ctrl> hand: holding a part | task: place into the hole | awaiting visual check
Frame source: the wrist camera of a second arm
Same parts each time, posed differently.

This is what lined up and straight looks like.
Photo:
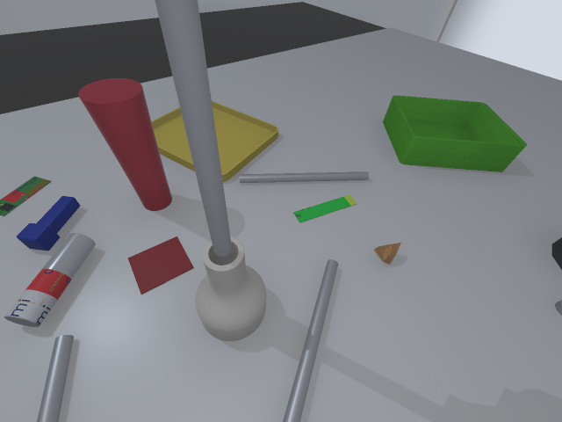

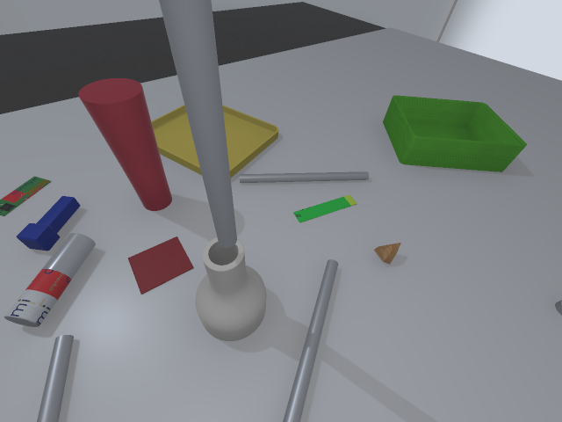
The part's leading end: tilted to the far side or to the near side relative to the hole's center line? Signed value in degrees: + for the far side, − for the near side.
8
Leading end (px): (227, 239)

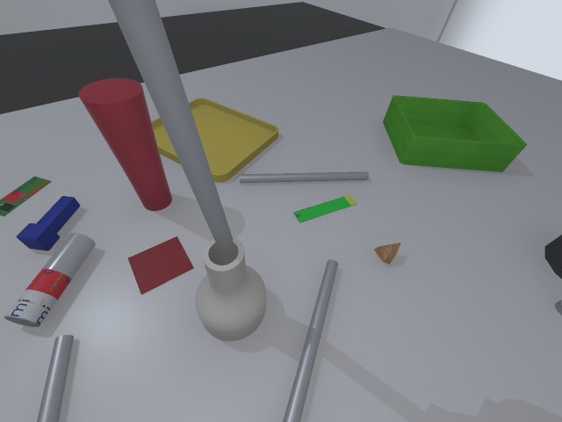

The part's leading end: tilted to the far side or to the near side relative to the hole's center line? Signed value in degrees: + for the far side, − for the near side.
4
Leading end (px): (224, 240)

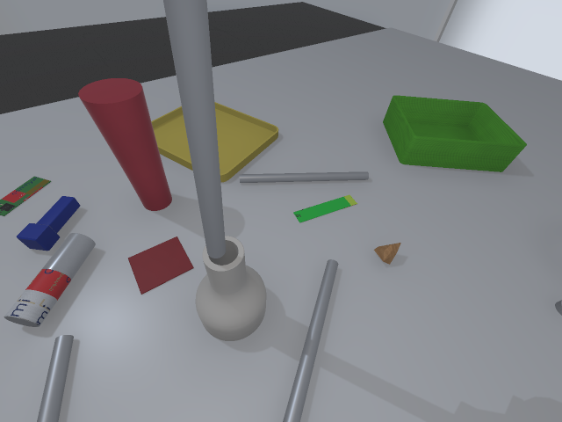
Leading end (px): (216, 250)

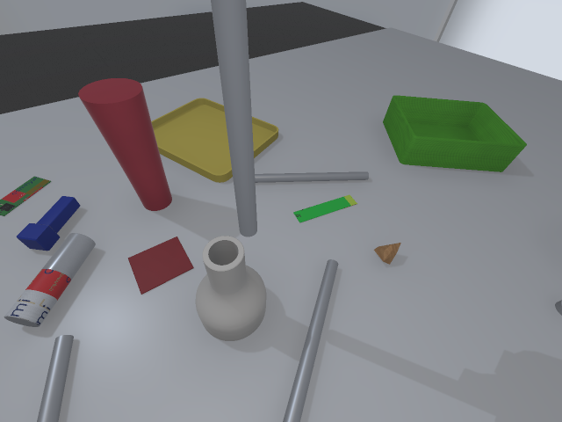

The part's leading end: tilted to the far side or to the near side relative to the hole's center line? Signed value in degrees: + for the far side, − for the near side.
-4
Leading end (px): (248, 230)

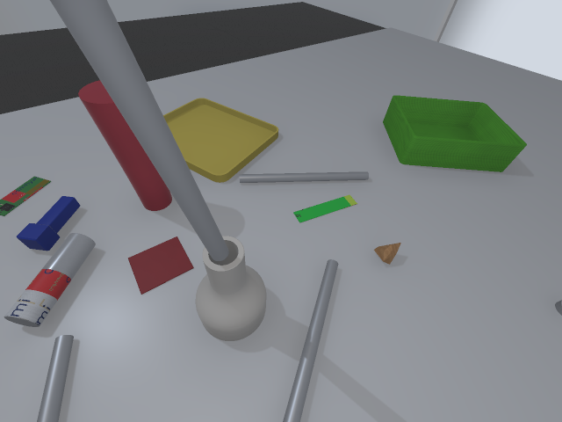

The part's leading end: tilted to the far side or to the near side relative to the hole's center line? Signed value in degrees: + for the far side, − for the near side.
2
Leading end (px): (220, 253)

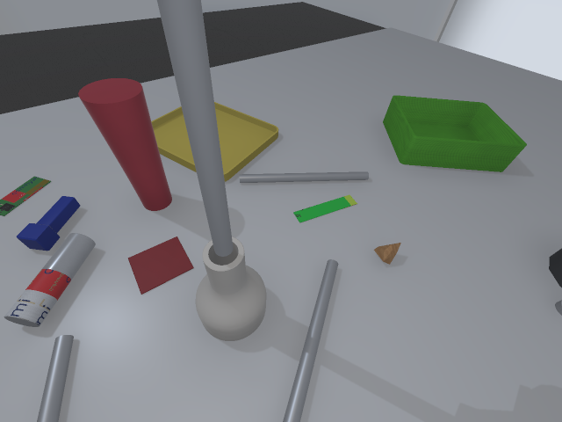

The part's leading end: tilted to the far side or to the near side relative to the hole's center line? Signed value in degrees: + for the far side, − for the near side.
0
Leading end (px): (223, 248)

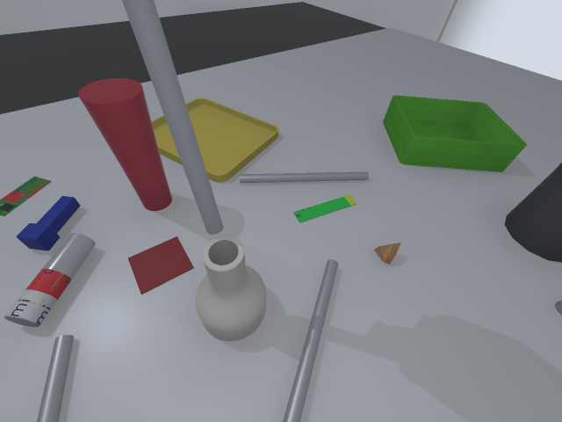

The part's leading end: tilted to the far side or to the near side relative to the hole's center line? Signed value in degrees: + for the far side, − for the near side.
-12
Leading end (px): (215, 228)
